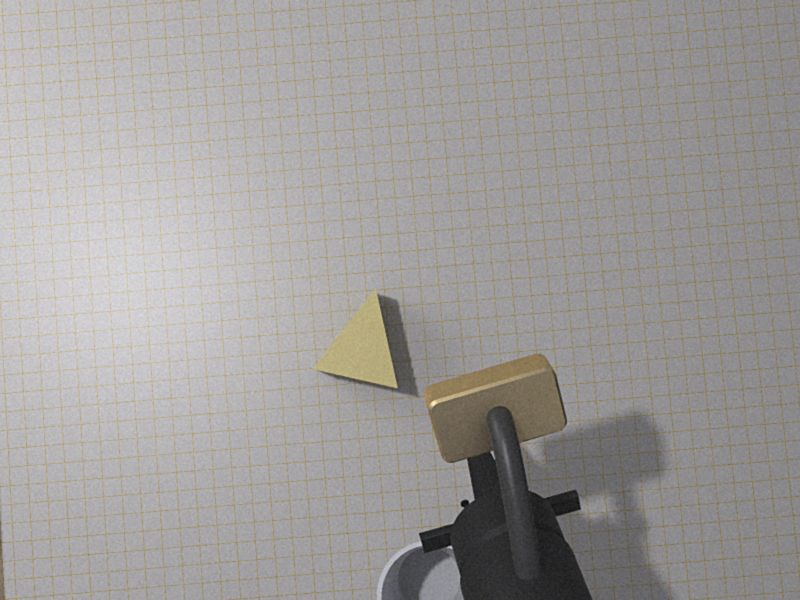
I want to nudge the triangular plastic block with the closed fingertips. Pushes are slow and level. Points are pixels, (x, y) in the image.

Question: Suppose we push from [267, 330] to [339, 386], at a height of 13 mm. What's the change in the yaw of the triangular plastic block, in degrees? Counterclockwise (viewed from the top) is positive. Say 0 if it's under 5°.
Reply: 31
